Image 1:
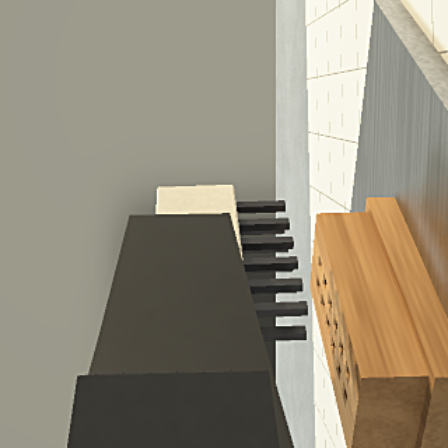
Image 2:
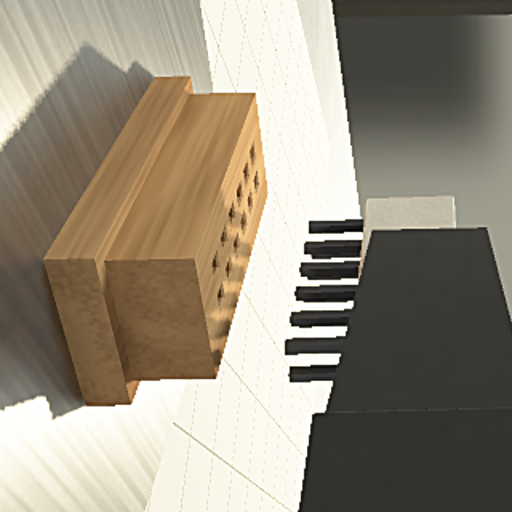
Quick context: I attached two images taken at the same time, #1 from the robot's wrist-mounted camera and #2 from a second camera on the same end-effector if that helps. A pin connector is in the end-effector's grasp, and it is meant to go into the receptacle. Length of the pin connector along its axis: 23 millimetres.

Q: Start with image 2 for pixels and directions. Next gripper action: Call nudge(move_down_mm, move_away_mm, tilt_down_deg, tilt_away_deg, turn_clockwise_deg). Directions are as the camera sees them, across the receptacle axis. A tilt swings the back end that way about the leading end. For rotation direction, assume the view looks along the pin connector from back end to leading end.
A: nudge(-10.7, -9.1, 1, 1, 0)
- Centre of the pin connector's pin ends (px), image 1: (294, 264)
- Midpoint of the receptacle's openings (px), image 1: (331, 324)
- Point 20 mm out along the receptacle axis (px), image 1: (219, 327)
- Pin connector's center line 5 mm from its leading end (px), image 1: (265, 265)
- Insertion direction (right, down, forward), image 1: [1.00, -0.02, 0.02]
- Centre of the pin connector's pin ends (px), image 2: (299, 295)
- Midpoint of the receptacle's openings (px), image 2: (238, 219)
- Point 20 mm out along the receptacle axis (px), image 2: (381, 216)
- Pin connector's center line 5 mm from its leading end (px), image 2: (333, 293)
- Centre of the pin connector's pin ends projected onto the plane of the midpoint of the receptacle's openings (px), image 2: (249, 296)
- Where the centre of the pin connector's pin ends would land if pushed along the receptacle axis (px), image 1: (337, 263)

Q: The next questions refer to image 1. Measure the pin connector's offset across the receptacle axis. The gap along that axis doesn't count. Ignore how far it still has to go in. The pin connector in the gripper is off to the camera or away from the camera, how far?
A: To the camera, 10 mm.

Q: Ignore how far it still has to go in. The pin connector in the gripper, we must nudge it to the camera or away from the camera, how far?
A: Away from the camera, 10 mm.
